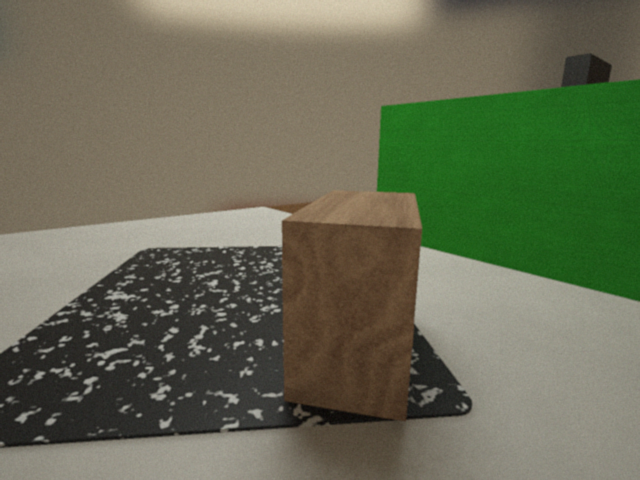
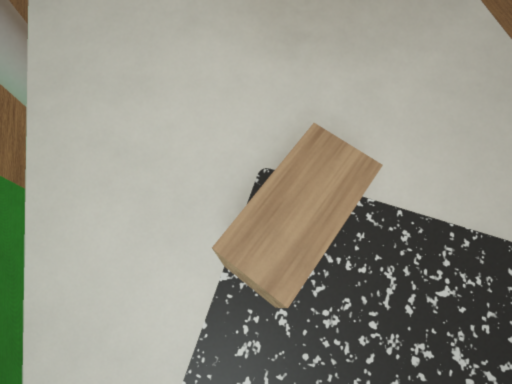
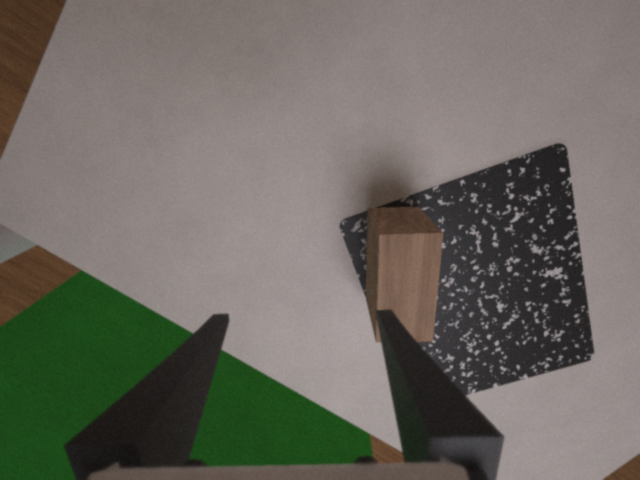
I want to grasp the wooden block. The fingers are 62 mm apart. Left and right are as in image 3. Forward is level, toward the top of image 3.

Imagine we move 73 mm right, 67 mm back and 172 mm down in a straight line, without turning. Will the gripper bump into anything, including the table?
Yes.
